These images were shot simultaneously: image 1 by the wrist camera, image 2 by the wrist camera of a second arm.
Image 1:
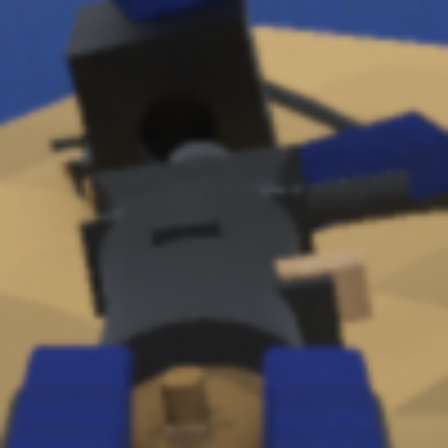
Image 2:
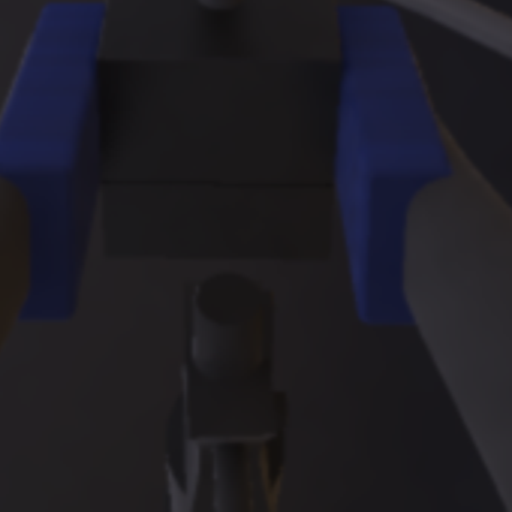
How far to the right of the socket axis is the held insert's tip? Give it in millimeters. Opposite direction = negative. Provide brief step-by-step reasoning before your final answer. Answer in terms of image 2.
Tip at [228, 298], socket at [219, 187]
Gap along the axis ≈ 13.4 mm
Pushed straight in, it lands at [230, 203]
Its miss has a component of 11.2 px to the right
Scale that way ≈ 9.65 px/mm
Offset = 11.2 / 9.65 = 1.2 mm
=> 1.2
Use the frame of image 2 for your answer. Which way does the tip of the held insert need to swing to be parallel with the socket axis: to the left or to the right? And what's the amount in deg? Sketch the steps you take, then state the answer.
Tip at [228, 298]
30 mm back along its center line: [223, 483]
If it were straight, that would be at [225, 484]
The difference has a component of 1.8 px to the left
At about 8.5 px/mm, that's 1.8 / 8.5 = 0.2 mm
Its tail end leans asin(0.2 / 30) = 0° that way
=> 0°
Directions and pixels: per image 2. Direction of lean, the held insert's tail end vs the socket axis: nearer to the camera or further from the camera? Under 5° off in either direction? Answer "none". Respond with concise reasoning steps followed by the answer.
Tip at [228, 298]
30 mm back along its center line: [223, 483]
If it were straight, that would be at [225, 484]
The difference has a component of 1.7 px further from the camera
At about 7.85 px/mm, that's 1.7 / 7.85 = 0.2 mm
Its tail end leans asin(0.2 / 30) = 0° that way
=> none
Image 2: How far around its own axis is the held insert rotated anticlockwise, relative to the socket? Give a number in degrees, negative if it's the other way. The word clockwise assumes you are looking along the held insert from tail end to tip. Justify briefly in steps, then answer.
Across its tip, its midline runs from [188, 300] to [268, 297]
Matched to the socket, that would run from [188, 297] to [268, 299]
So it's rolled about 4° clockwise
=> -4
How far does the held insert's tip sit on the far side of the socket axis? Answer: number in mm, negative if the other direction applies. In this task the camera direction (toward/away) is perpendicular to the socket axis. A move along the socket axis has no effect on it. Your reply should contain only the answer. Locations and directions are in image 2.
-2.3
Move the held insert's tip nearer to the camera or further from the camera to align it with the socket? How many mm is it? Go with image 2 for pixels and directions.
2.3 mm further
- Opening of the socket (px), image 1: [177, 132]
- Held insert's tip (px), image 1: [201, 177]
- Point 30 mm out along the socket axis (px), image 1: [174, 226]
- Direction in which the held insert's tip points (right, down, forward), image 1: [-0.01, -0.22, 0.98]
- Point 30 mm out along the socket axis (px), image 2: [217, 388]
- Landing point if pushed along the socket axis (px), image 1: [200, 138]
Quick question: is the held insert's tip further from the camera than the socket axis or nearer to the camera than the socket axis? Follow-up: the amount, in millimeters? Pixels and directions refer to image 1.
0.6 mm further
